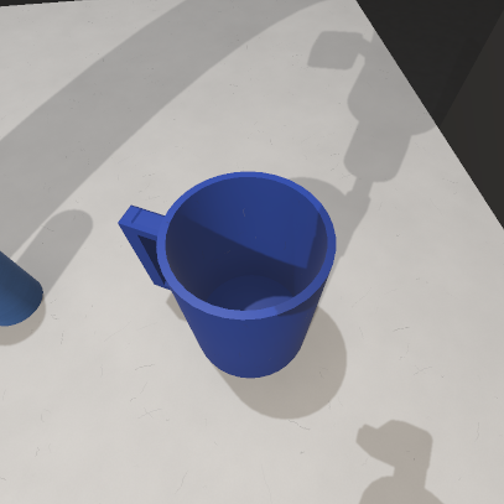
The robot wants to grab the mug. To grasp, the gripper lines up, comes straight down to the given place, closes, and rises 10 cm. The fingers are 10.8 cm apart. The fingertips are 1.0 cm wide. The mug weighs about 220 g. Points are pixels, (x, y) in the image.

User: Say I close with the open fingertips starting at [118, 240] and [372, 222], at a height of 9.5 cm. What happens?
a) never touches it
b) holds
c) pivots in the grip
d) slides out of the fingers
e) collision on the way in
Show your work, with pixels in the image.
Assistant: Way in: clear.
The fingers overlap it by 0.3 cm from their tips.
Width at the pads: 7.2 cm
Once gripped, the pads press on it head-on.
Weight: about 220 g
Center of mass: [238, 290], 0.3 cm horizontally from the middle of where it's gripped
The pads can hold that.
Answer: b
